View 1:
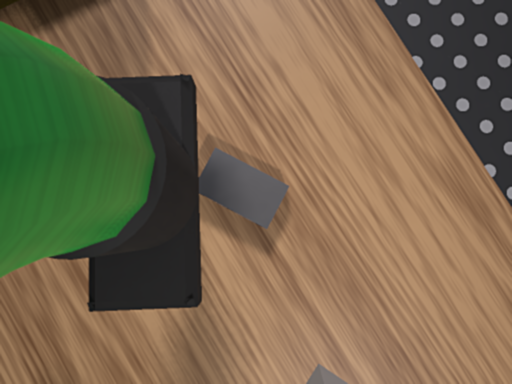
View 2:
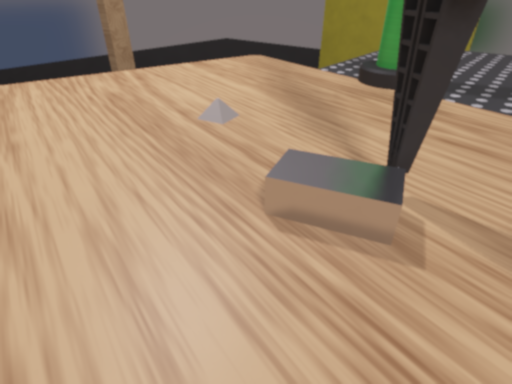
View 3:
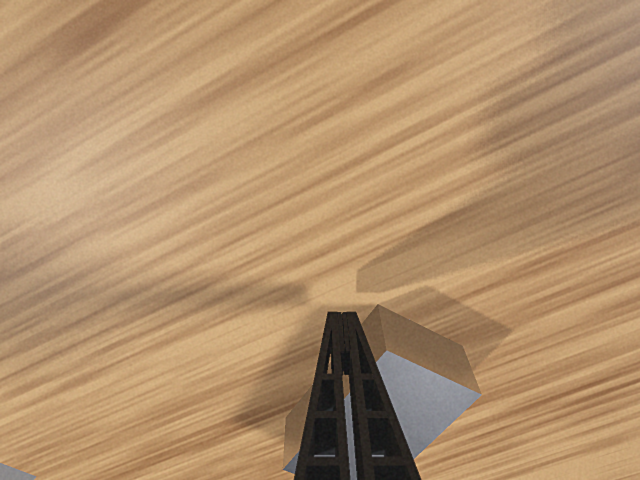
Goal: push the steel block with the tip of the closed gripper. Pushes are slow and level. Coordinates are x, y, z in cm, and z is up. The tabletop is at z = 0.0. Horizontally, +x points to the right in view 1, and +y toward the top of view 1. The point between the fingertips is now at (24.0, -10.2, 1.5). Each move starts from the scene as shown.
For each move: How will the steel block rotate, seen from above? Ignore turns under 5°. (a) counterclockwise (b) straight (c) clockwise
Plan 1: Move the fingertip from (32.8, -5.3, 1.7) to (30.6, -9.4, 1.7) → c
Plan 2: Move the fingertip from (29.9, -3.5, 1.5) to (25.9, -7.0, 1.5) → a
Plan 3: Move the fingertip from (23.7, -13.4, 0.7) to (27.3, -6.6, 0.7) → c
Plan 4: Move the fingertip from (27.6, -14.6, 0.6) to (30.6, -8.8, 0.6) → a
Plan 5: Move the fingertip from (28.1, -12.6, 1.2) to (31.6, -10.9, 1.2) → a
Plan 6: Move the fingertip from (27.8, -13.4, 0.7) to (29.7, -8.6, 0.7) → a
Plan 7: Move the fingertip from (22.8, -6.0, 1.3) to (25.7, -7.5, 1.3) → b
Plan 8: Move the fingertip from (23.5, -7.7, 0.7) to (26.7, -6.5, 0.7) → c
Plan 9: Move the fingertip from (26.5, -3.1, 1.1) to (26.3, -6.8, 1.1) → a
